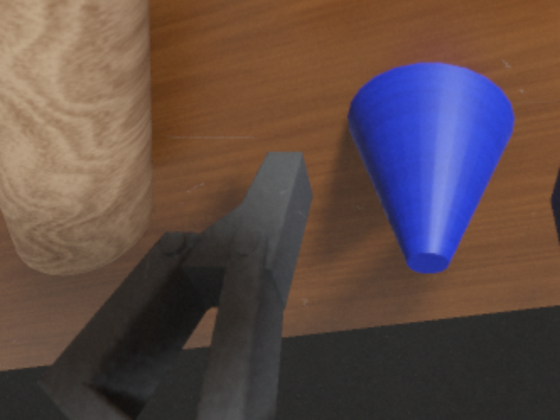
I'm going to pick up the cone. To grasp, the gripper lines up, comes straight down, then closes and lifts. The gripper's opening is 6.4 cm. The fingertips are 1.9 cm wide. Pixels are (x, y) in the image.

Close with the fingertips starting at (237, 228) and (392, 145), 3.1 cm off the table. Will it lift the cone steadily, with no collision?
No
